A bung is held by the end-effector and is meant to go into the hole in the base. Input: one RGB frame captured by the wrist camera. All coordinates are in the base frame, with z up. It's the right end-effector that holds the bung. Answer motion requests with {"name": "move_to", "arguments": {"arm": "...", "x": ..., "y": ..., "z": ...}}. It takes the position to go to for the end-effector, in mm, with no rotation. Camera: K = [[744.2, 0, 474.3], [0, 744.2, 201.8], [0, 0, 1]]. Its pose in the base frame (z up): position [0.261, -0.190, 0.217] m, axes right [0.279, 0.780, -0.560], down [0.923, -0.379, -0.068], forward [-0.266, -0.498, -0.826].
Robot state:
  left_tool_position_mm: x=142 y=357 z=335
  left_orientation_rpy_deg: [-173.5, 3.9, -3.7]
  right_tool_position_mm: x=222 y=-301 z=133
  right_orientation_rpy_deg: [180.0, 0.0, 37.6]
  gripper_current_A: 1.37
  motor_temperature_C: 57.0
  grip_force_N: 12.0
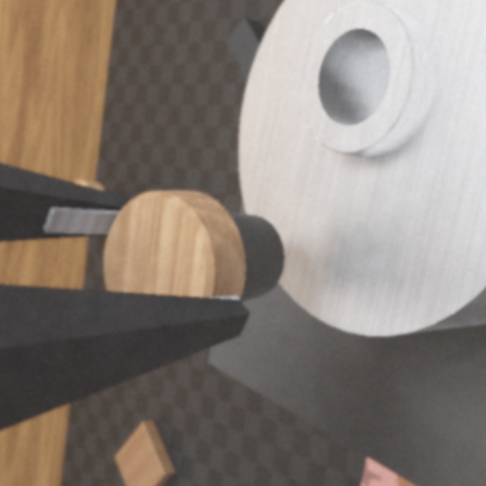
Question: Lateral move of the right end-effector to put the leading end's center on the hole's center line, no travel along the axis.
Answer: {"name": "move_to", "arguments": {"arm": "right", "x": 197, "y": -269, "z": 133}}
